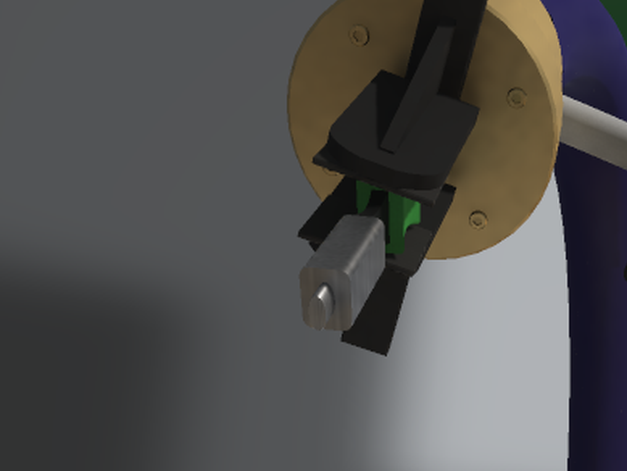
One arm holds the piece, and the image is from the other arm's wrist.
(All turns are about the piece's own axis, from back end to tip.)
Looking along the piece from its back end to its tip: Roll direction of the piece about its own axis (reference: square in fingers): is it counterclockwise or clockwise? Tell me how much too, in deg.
Clockwise, 15 deg

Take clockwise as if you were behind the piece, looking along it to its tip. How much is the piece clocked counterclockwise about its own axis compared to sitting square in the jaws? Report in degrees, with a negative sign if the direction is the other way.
-15
